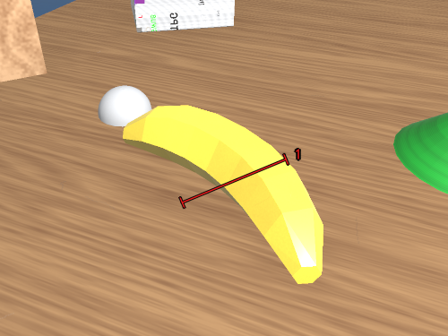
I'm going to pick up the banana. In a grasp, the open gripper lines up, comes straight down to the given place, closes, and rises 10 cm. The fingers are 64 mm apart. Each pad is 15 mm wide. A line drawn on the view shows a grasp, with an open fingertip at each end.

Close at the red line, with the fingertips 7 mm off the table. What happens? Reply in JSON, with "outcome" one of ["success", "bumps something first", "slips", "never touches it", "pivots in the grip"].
{"outcome": "success"}
